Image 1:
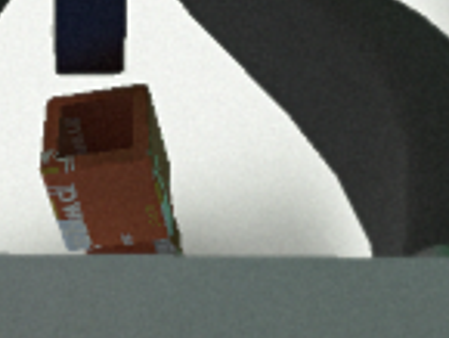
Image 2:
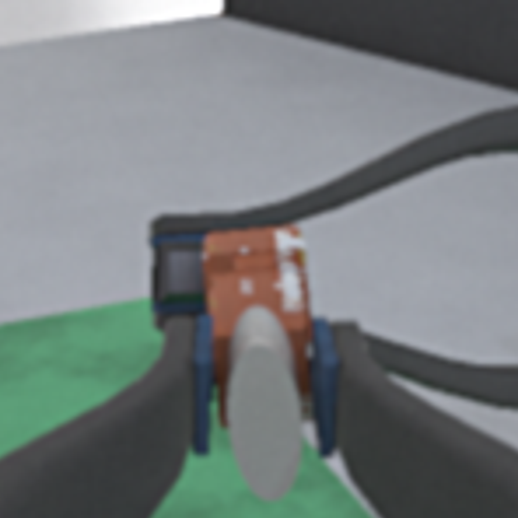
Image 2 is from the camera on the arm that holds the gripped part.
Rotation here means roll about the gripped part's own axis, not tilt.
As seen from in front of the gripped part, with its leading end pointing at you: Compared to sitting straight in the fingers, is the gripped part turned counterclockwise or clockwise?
clockwise
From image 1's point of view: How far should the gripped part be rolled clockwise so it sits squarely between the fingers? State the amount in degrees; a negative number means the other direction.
-6.4
